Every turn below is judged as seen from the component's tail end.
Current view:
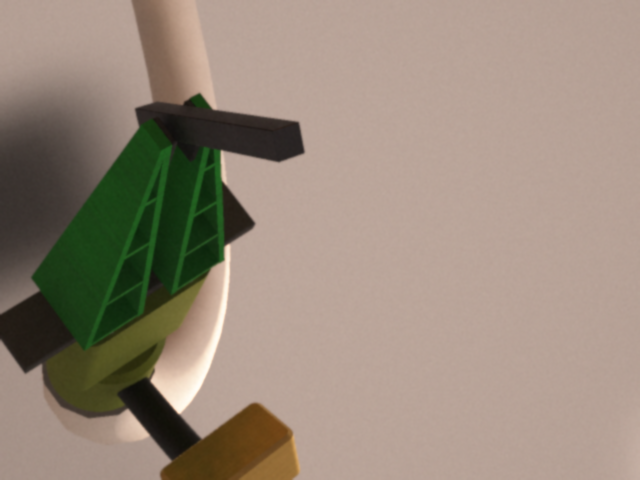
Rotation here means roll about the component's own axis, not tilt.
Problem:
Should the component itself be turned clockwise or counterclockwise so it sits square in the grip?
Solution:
Clockwise
